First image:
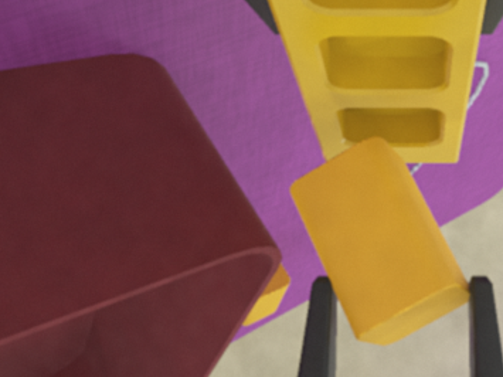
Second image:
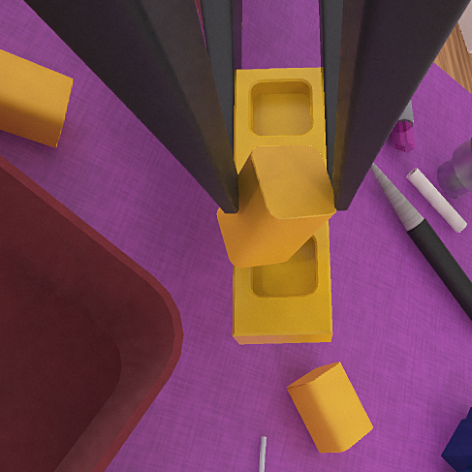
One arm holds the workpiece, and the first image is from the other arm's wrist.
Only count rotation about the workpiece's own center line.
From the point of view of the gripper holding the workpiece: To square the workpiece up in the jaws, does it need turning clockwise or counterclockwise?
Clockwise

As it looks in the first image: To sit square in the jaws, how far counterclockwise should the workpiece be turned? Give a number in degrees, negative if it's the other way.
-17.3

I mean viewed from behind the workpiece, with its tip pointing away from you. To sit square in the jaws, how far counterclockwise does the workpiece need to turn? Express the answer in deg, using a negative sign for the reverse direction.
-17.3

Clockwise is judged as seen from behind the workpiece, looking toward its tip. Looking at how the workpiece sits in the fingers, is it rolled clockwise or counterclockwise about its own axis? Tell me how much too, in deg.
Counterclockwise, 17.3 degrees
